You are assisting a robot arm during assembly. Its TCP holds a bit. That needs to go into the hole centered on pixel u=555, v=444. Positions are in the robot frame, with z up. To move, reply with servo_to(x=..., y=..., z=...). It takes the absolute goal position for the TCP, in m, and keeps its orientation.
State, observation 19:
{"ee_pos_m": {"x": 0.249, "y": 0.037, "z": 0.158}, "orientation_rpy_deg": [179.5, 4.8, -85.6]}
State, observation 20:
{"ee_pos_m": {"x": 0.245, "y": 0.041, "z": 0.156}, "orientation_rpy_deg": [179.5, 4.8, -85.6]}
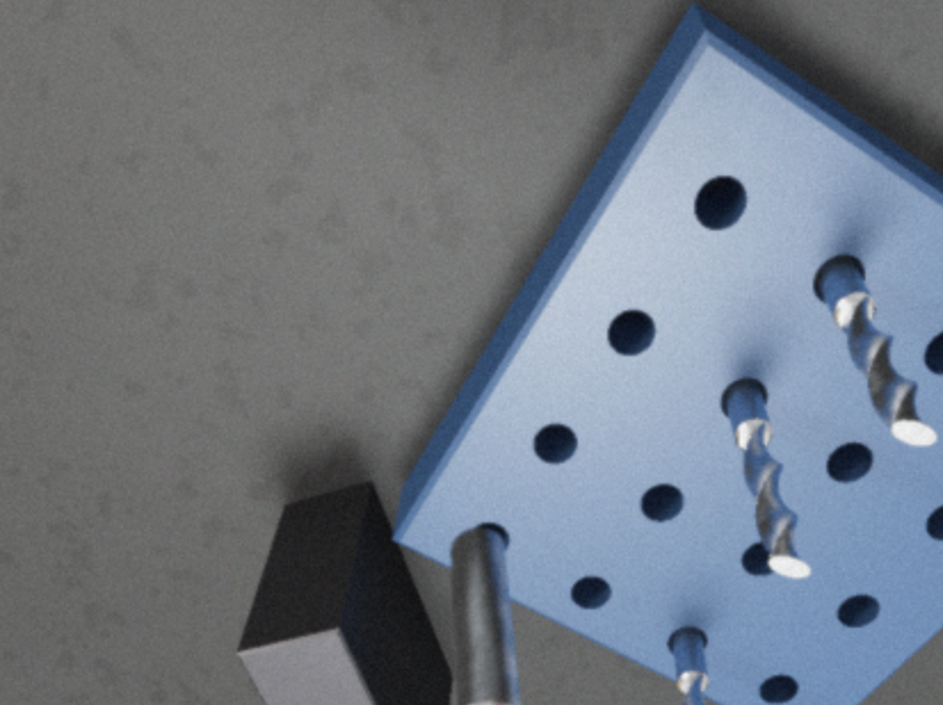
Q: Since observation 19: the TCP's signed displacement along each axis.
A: {"x": -0.004, "y": 0.004, "z": -0.002}

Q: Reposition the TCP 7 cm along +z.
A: servo_to(x=0.245, y=0.041, z=0.226)

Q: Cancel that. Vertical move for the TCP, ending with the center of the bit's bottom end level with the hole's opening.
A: servo_to(x=0.245, y=0.041, z=0.069)
